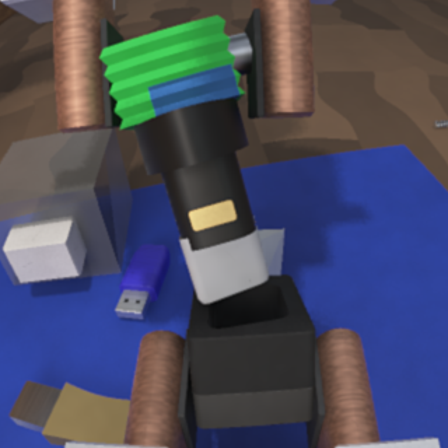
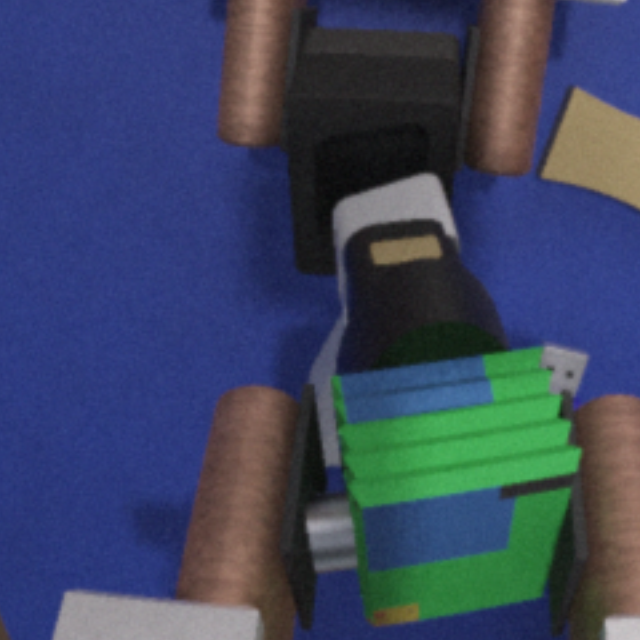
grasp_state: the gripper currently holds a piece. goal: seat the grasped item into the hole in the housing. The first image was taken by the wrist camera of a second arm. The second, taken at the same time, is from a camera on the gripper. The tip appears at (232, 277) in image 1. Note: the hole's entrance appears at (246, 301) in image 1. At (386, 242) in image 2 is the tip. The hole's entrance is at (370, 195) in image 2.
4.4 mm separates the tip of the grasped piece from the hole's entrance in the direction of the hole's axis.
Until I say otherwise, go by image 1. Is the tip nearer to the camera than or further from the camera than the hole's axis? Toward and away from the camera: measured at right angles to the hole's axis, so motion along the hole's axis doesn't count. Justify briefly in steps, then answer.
Image 1: tip at (232, 277), hole at (246, 301)
Image 2: tip at (386, 242), hole at (370, 195)
Let g be the gap along the axis, d the offset away from image 1's camera, and s the offset to the right in image 1
s ≈ -3.3 mm
In image 1 it looks 6.4 mm out along the axis: 0.93 g + 0.37 d + 0.01 s = 6.4
In image 2 it looks 7.5 mm out along the axis: 0.62 g + 0.79 d + 0.06 s = 7.5
Solving: g = 4.4 mm, d = 6.3 mm
=> Further
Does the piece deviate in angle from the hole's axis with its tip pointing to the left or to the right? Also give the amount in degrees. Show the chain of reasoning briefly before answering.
Tip at (232, 277)
50 mm back along its center line: (178, 87)
If it were straight, that would be at (223, 79)
The difference has a component of 45.5 px to the left
At about 4.16 px/mm, that's 45.5 / 4.16 = 10.9 mm
Its rear end leans asin(10.9 / 50) = 13° that way, so its tip points to the right
=> Right, 13°
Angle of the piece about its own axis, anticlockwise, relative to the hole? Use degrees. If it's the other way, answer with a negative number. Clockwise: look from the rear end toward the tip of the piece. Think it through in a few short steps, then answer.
Across its tip, its midline runs from (201, 286) to (264, 268)
Matched to the hole, that would run from (201, 285) to (264, 268)
So it's rolled about 2° anticlockwise
=> 2
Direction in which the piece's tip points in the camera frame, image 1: [0.26, 0.91, 0.31]
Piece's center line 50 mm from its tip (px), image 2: (446, 489)
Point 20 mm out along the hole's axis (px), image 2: (360, 275)
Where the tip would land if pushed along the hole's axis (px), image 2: (388, 225)
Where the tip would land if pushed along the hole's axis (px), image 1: (233, 293)
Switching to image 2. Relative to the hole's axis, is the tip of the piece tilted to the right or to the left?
Left
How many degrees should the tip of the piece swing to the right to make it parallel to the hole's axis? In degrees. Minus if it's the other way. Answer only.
13
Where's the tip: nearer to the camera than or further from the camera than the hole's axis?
Further
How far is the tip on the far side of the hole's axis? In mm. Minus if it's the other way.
6.2
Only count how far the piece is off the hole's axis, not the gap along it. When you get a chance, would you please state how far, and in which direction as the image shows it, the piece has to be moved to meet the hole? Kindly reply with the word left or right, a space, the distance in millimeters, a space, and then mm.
left 3.6 mm
